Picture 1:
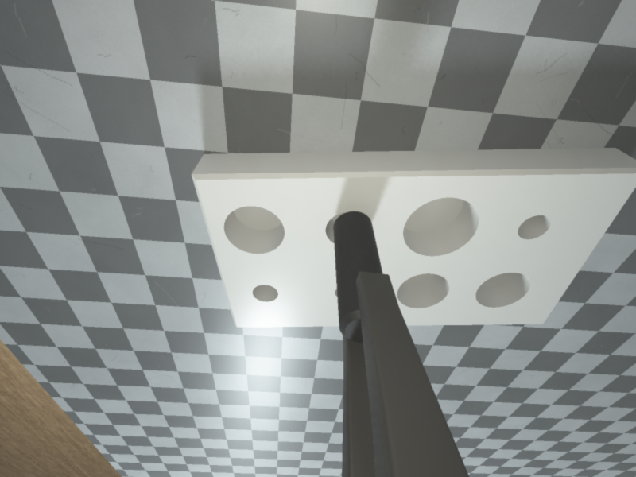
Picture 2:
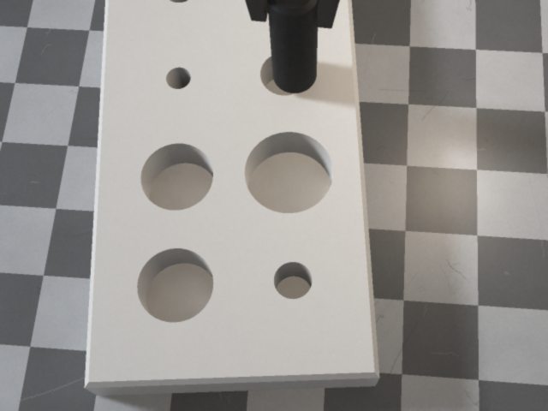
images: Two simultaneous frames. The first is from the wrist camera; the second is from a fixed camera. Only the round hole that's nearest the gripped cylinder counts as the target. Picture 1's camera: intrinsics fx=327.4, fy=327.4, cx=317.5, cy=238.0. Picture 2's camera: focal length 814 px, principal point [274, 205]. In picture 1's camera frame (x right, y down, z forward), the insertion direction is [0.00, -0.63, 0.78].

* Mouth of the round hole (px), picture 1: [347, 230]
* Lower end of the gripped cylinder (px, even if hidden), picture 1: [352, 224]
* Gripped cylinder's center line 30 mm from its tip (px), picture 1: [358, 267]
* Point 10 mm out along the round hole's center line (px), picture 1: [348, 242]
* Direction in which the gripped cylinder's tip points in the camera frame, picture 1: [0.00, -0.63, 0.78]
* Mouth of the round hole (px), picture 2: [285, 73]
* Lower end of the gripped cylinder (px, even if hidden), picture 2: [294, 76]
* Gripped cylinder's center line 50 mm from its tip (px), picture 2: [293, 10]
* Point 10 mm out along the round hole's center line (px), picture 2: [284, 61]
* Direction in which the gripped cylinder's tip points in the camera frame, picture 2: [0.04, 0.36, 0.93]
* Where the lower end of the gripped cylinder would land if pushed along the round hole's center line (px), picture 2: [294, 77]
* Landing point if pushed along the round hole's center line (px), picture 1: [352, 223]
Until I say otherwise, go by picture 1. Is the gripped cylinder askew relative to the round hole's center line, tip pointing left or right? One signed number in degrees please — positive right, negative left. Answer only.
0.0
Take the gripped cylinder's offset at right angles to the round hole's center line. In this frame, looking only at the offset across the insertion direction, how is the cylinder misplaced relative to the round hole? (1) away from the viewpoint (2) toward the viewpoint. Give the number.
2
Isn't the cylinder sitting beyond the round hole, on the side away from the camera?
No
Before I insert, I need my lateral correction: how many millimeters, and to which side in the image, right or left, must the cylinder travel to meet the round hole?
2.9 mm, left
